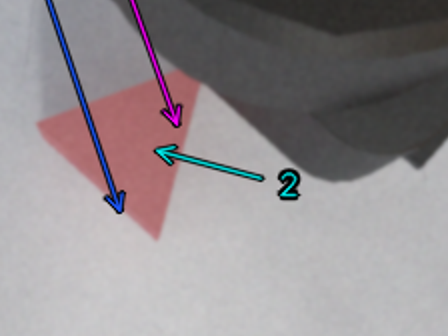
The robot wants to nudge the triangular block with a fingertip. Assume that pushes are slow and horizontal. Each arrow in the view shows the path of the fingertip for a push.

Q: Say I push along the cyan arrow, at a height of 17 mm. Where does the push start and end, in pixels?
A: From [261, 178] to [157, 150]

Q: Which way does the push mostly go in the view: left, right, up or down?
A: left

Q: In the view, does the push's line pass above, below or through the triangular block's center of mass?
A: Through it

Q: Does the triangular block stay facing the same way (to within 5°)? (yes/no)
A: yes
